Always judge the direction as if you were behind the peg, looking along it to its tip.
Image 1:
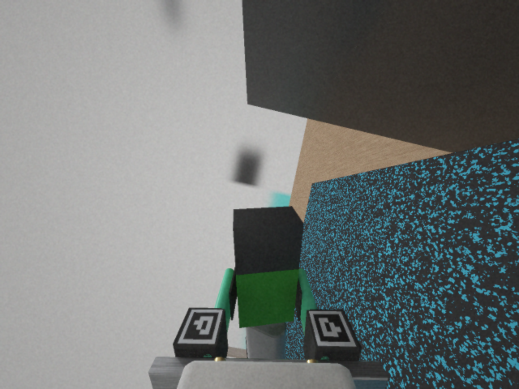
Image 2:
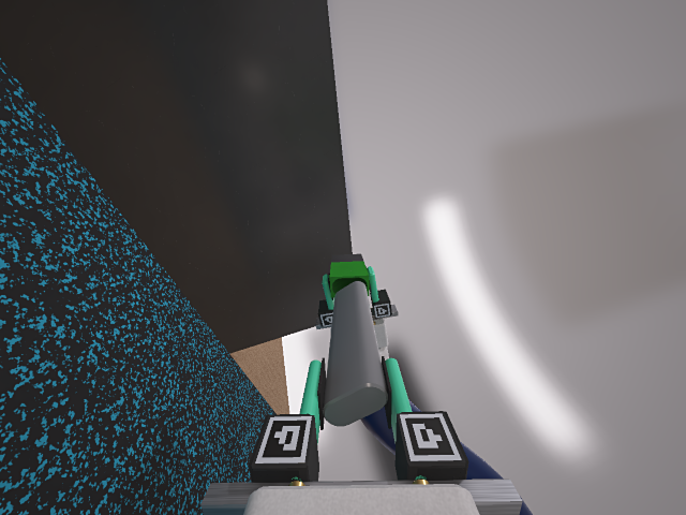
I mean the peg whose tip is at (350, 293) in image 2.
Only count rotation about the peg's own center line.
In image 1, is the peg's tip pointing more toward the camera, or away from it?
Toward
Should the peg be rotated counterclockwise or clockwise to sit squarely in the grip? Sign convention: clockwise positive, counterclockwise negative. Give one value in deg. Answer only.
31
